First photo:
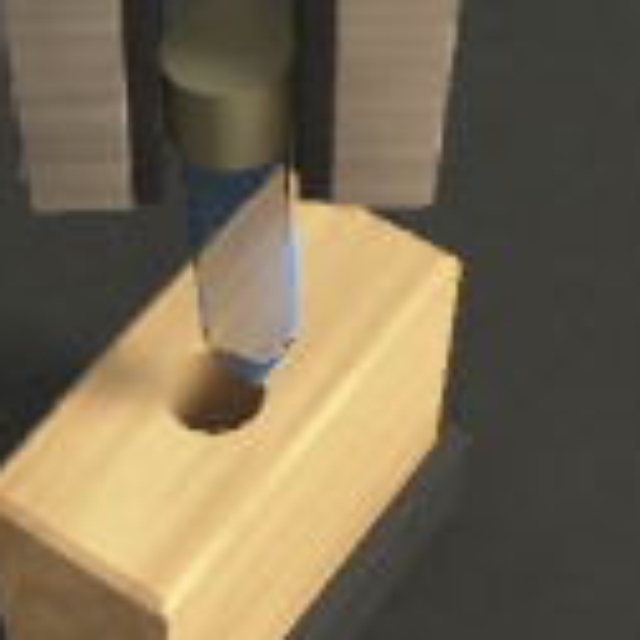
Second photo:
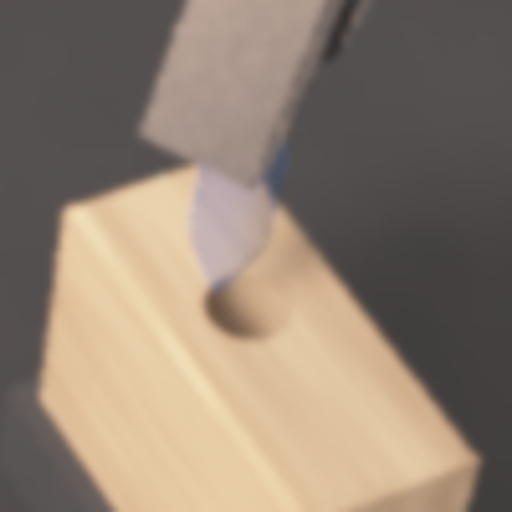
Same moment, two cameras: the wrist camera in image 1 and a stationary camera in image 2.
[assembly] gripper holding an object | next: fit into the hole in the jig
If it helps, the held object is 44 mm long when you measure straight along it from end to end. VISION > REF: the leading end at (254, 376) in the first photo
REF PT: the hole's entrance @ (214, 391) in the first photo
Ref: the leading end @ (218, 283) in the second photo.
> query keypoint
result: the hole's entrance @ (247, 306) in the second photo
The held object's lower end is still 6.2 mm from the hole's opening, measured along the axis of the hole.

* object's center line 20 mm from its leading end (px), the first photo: (242, 243)
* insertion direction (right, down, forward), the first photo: [0.00, 0.54, 0.84]
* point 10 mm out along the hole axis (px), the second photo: (258, 248)
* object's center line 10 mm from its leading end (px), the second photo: (230, 220)
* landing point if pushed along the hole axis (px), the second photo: (211, 320)
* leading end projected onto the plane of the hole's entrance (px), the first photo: (254, 413)

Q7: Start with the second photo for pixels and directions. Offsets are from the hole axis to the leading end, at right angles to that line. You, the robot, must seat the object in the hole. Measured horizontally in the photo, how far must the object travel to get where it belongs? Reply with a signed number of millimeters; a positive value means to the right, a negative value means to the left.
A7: +3.8 mm

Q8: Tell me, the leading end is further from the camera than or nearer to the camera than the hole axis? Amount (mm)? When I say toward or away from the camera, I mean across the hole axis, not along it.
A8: nearer, 3.0 mm

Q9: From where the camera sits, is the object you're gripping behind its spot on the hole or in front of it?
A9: In front

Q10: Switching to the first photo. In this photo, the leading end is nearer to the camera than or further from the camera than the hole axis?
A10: nearer

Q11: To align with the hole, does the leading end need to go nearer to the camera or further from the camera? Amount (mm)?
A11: further, 2.8 mm
